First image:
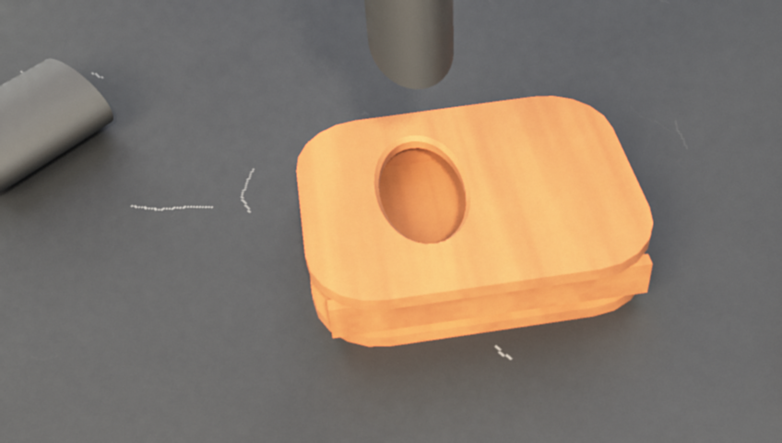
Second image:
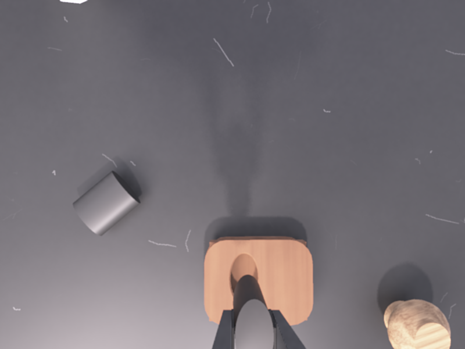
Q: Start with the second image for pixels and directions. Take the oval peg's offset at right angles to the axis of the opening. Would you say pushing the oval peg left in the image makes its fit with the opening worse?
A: Yes

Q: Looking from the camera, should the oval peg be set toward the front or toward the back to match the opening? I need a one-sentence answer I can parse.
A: It should be set toward the front.
